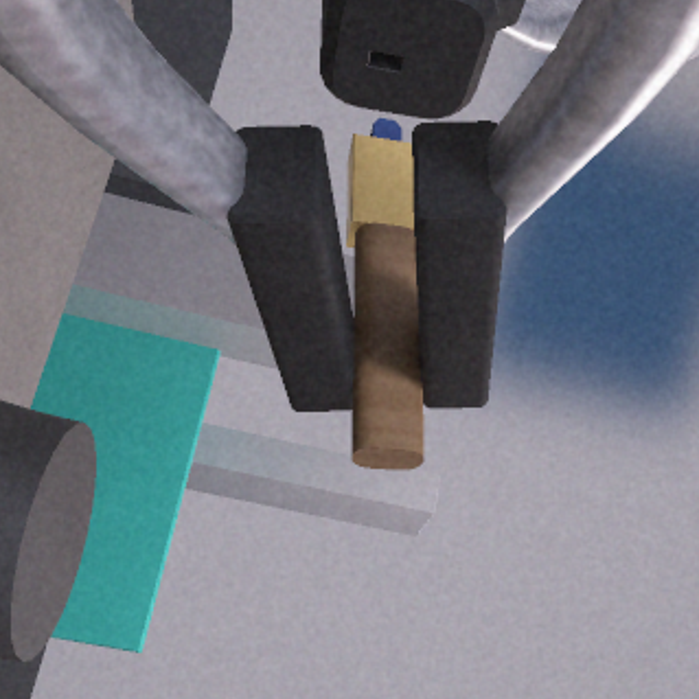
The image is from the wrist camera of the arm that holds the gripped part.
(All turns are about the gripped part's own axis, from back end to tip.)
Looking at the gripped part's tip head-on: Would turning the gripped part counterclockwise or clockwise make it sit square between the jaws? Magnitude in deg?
14° clockwise
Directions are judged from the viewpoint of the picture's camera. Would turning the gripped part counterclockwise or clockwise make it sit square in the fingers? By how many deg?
14° counterclockwise
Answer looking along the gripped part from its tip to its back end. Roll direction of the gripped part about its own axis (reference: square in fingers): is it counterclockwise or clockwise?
Counterclockwise
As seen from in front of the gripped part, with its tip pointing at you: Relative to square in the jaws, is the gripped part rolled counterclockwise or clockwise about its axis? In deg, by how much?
14° counterclockwise
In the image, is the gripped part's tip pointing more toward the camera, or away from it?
Away
